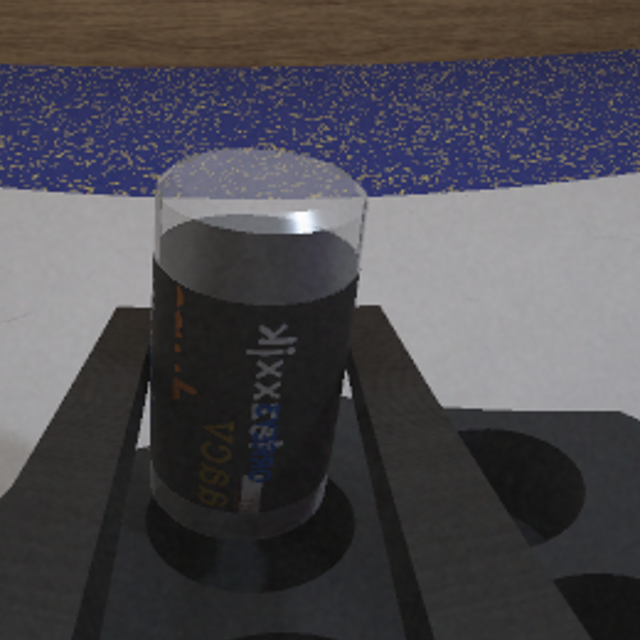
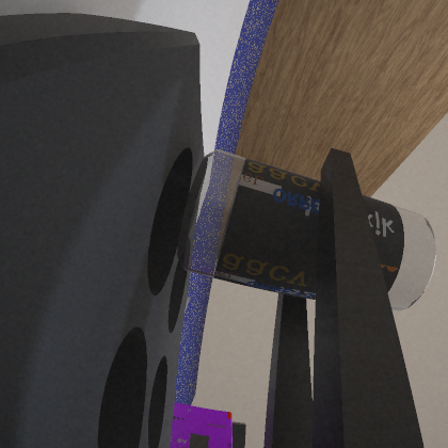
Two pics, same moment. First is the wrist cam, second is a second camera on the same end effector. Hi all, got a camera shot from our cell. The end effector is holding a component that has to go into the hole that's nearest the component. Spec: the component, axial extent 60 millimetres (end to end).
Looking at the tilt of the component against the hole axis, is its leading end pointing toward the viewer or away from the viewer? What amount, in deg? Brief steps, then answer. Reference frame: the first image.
Leading end at [236, 487]
50 mm back along its center line: [258, 243]
If it were straight, that would be at [241, 241]
The difference has a component of 0.8 px toward the viewer
At about 2.9 px/mm, that's 0.8 / 2.9 = 0.3 mm
Its rear end leans asin(0.3 / 50) = 0° that way
=> 0°
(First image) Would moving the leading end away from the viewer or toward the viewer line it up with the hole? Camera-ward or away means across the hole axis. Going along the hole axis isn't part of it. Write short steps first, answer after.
The first image: leading end at [236, 487], hole at [250, 517]
The second image: leading end at [192, 206], hole at [171, 221]
Let g be the gap along the axis, d the offset away from the first image's camera, and s the offset to the right in the first image
s ≈ -2.4 mm
In the first image it looks 5.6 mm out along the axis: 0.67 g + 0.74 d + 0.01 s = 5.6
In the second image it looks 4.0 mm out along the axis: 0.98 g + 0.11 d + 0.16 s = 4.0
Solving: g = 4.0 mm, d = 4.0 mm
=> Toward
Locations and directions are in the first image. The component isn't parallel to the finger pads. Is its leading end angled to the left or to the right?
Left
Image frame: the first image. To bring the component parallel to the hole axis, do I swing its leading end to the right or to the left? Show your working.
Leading end at [236, 487]
50 mm back along its center line: [258, 243]
If it were straight, that would be at [241, 241]
The difference has a component of 16.4 px to the right
At about 7.08 px/mm, that's 16.4 / 7.08 = 2.3 mm
Its rear end leans asin(2.3 / 50) = 3° that way, so its leading end points to the left
=> Right
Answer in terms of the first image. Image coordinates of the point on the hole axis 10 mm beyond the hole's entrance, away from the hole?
[251, 480]
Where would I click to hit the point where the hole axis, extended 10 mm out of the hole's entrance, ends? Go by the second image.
[211, 232]
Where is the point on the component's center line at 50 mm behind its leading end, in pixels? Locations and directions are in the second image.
[377, 255]
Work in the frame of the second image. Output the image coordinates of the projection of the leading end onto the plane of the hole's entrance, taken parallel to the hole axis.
[176, 202]
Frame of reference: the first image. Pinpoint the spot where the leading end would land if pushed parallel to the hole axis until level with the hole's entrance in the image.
[236, 502]
